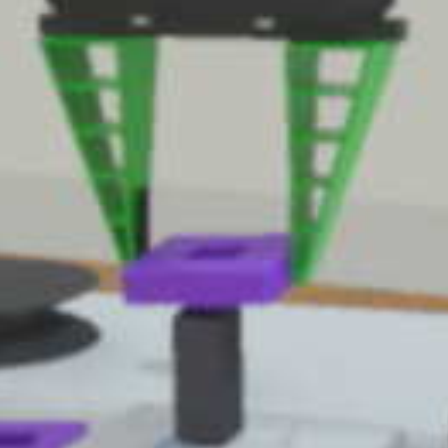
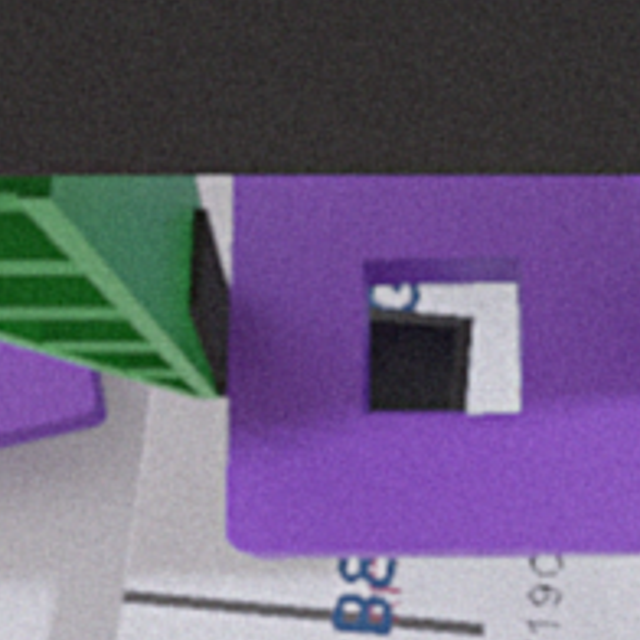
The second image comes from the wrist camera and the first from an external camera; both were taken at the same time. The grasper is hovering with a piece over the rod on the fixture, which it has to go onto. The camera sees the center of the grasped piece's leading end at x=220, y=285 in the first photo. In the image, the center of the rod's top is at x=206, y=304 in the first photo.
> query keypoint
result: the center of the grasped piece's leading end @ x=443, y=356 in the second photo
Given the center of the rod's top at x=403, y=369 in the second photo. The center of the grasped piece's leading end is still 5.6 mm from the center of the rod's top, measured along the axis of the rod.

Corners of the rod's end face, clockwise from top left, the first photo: x=180, y=308, x=196, y=298, x=232, y=301, x=217, y=311
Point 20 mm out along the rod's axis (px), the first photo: x=204, y=232
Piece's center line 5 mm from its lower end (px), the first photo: x=218, y=267
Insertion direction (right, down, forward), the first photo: [0.03, 0.98, 0.17]
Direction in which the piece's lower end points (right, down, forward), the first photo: [0.10, 0.98, 0.19]
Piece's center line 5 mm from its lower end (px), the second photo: x=442, y=344
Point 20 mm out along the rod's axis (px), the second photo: x=407, y=311
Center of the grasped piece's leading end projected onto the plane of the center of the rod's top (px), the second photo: x=440, y=371
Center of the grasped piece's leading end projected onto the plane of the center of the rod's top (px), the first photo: x=220, y=305
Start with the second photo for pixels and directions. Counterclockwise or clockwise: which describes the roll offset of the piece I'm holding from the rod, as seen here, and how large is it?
Counterclockwise, 5°.
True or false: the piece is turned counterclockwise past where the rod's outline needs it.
True
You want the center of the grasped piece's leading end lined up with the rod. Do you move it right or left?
Left
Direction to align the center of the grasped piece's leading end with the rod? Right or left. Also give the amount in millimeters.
4.0 mm left
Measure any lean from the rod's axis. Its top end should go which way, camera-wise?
Away from the camera.
